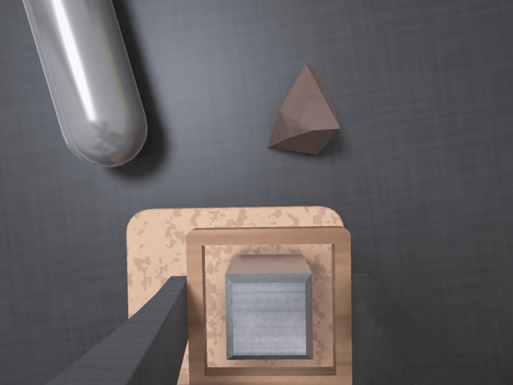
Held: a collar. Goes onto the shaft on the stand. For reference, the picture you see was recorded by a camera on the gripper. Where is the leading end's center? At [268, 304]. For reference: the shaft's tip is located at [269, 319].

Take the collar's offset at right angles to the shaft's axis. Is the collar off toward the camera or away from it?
toward
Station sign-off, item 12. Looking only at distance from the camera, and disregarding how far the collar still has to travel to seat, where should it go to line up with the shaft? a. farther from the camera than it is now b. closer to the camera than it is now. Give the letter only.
a
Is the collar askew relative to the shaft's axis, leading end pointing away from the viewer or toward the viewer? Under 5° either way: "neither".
neither
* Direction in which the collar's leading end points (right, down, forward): [0.03, -0.03, 1.00]
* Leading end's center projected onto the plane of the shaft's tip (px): [268, 302]
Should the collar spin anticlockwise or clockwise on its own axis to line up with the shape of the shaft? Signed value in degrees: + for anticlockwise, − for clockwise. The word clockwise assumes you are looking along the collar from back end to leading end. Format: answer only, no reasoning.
0
